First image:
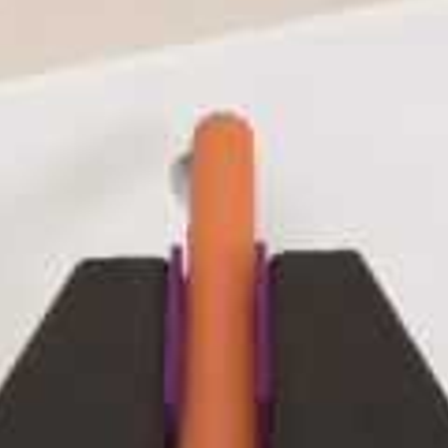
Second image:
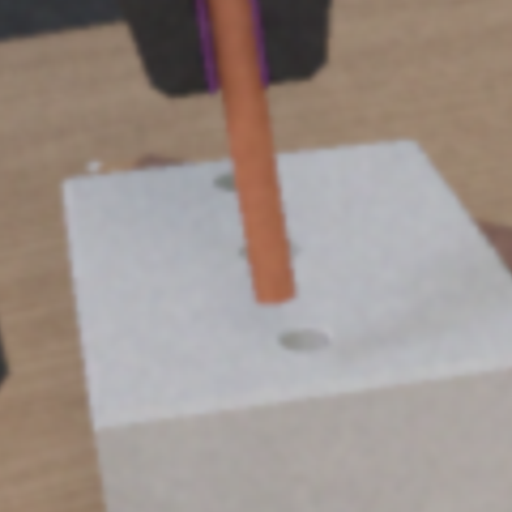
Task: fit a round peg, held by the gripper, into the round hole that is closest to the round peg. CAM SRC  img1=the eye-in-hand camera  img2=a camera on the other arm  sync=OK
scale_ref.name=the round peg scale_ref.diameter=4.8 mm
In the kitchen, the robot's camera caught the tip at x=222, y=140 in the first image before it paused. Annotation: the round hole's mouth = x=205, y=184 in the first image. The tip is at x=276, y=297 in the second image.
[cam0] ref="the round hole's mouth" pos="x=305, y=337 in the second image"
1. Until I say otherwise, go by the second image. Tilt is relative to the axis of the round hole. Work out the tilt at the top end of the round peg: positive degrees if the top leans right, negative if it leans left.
-6°
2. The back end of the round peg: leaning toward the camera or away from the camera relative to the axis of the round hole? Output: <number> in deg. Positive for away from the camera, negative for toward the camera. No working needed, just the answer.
6
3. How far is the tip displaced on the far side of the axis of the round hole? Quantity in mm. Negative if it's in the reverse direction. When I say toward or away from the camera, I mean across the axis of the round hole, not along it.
-6.8
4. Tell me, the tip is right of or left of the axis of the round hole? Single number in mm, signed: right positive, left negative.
-3.0
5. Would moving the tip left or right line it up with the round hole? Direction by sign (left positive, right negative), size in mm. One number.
-3.0
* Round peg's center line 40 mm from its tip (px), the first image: x=219, y=424
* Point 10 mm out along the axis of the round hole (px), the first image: x=190, y=228
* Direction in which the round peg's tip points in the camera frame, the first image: [-0.01, -0.46, 0.89]
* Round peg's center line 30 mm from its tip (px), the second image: x=234, y=31
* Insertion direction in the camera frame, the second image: [-0.04, 0.90, 0.43]
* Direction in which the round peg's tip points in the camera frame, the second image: [0.08, 0.93, 0.35]
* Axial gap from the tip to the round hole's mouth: 9.0 mm
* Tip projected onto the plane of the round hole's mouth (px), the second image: x=280, y=367
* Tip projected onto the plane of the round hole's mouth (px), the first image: x=235, y=103
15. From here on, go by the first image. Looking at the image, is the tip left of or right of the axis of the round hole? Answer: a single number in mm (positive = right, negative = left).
0.2
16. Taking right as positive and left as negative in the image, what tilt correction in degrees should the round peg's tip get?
8°
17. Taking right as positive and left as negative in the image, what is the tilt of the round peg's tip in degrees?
-8°
